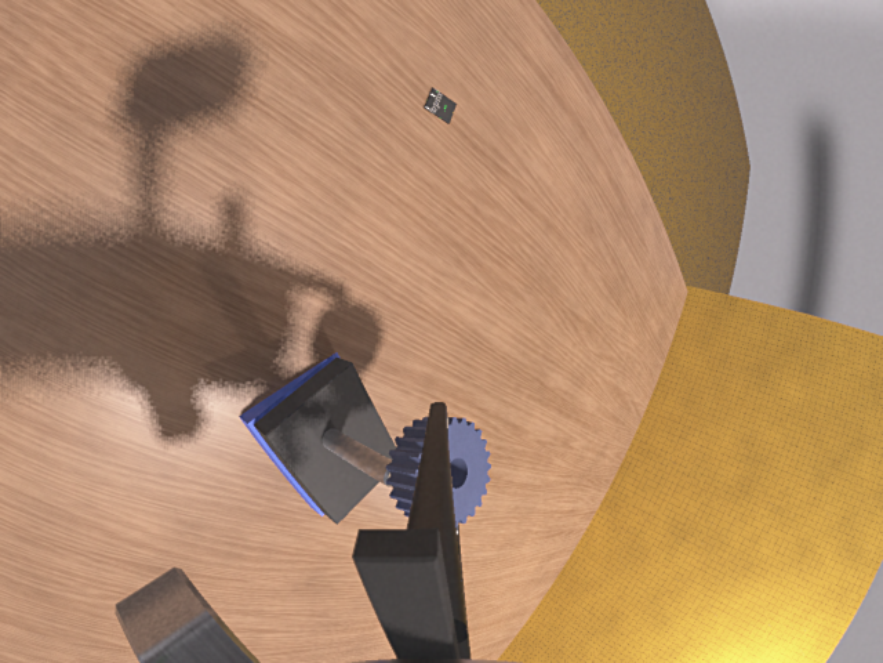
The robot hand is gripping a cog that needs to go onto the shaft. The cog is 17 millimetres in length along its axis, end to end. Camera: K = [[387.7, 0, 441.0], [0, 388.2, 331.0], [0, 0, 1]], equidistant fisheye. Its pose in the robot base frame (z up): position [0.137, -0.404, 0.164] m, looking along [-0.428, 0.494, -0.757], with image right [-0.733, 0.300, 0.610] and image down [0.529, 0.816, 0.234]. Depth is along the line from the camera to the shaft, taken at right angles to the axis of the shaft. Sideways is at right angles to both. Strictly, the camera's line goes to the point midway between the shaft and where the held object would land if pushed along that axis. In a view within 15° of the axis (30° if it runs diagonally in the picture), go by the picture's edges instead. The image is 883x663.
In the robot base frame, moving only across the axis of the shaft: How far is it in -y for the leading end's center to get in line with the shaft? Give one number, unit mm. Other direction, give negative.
-7.9
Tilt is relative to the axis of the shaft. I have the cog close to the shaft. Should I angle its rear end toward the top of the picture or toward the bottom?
Bottom
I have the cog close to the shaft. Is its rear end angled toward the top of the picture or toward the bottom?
Top
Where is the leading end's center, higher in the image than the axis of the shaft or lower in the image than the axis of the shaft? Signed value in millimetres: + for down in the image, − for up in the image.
-9.6
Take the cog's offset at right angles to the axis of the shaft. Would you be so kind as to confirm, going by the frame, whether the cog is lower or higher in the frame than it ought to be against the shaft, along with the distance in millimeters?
Higher, 9.6 mm
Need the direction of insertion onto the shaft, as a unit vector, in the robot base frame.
[0.20, 0.00, -0.98]
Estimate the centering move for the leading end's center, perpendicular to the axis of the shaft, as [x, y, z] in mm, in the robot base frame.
[7.1, 7.9, 1.4]
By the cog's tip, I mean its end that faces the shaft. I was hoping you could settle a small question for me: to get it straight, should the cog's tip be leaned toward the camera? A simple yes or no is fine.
Yes
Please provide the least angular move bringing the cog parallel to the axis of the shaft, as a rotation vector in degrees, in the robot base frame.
[-13, 8, -3]
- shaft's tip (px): [395, 476]
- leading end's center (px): [427, 469]
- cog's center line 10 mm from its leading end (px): [444, 471]
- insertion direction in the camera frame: [-0.74, -0.13, 0.66]
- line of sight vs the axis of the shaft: 50°
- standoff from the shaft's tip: 17.6 mm
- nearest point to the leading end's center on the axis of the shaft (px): [422, 491]
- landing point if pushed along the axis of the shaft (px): [399, 455]
